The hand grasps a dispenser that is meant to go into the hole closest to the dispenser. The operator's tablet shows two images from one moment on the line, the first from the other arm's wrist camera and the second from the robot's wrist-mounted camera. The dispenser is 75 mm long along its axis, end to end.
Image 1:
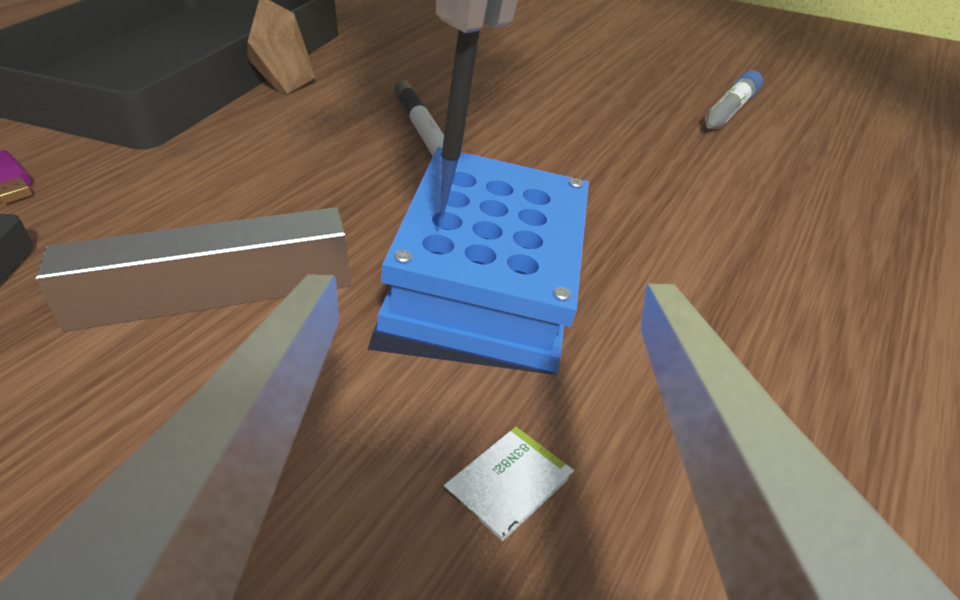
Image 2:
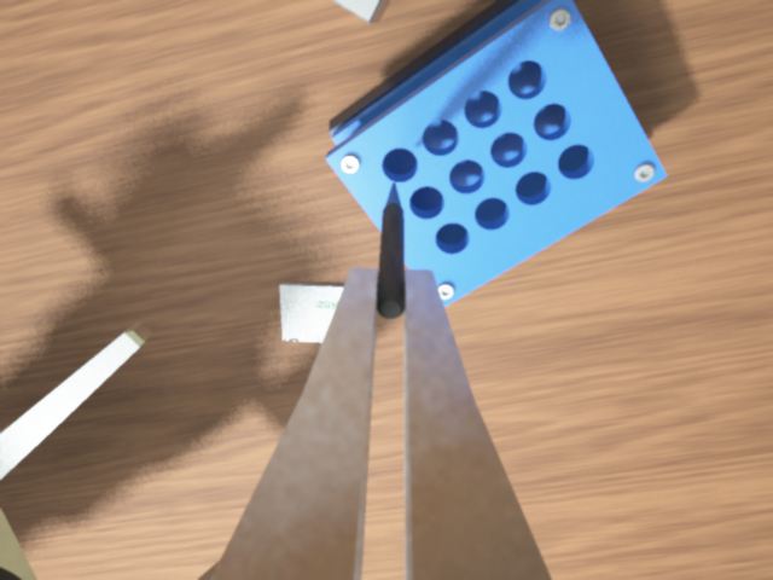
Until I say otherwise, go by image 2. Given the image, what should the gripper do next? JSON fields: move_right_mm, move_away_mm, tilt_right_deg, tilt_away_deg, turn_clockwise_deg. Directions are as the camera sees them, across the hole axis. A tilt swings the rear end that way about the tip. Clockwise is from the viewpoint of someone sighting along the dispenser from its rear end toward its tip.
{"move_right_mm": 1.7, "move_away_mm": -1.4, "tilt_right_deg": 0, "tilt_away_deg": 0, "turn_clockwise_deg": 0}
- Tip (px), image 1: (441, 216)
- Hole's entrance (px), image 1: (438, 244)
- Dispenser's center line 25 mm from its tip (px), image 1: (451, 149)
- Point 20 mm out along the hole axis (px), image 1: (445, 195)
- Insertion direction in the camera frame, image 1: [-0.16, 0.74, 0.65]
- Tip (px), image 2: (394, 184)
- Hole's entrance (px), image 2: (399, 165)
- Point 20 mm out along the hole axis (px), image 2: (399, 187)
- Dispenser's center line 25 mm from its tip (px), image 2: (393, 215)
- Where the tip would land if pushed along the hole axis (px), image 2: (394, 169)
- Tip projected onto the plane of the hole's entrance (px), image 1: (437, 248)
